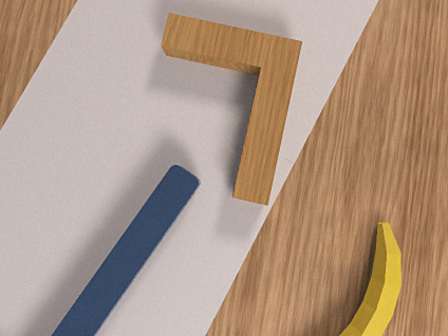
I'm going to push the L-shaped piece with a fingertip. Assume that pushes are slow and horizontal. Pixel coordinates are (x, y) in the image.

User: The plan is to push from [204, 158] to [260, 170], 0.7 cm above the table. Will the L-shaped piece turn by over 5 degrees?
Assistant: Yes
